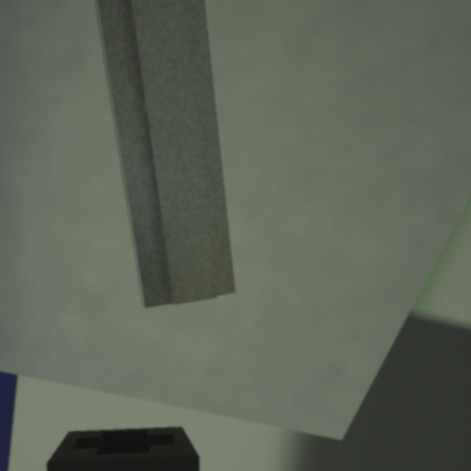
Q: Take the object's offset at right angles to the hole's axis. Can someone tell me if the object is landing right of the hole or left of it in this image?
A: It's landing right of it.
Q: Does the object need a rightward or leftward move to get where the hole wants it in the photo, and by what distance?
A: Leftward, 15.1 mm
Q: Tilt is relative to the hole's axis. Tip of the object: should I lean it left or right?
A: Left.
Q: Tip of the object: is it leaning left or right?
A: Right.
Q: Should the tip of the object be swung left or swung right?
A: It should be swung left.
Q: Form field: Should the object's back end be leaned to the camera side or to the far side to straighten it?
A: The back end should be leaned 8° to the far side.
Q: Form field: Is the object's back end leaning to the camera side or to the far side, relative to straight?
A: The back end leans 8° to the camera side.
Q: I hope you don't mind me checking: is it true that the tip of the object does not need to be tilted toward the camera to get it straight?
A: No
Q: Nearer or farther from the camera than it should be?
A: farther
